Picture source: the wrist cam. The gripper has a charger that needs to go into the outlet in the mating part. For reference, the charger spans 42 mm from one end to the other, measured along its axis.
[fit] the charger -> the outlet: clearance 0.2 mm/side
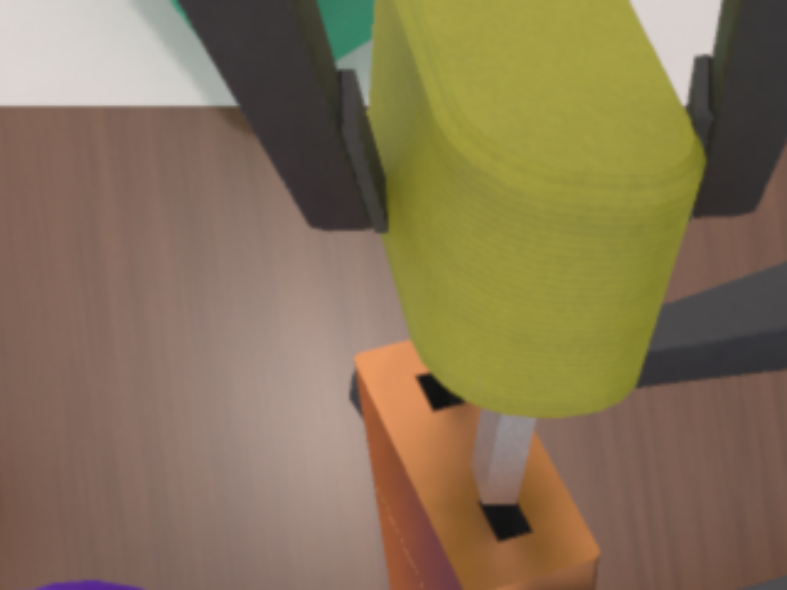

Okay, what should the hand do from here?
Tilt the charger's tail end 10.2° to the left and 3.3° toward the viewer, pivoting on its leading end. Roll it 8.5° anticlockwise, as seen from its tail end. Move the charger 3 mm toward the viewer. Then guide it straight in.

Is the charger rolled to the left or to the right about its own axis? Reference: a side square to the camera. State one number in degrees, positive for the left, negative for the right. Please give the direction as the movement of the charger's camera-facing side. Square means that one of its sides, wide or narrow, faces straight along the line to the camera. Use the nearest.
-19.3

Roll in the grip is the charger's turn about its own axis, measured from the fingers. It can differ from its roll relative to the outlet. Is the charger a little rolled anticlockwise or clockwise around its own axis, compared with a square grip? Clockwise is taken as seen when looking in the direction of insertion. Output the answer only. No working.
Anticlockwise
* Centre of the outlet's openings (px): [471, 451]
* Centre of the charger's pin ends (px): [472, 420]
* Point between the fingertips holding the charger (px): [532, 203]
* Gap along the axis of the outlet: 2 mm
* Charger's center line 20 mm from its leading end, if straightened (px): [465, 267]
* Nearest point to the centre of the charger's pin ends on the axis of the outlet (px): [471, 437]
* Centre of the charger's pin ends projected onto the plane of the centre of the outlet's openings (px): [472, 435]
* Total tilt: 10.7°
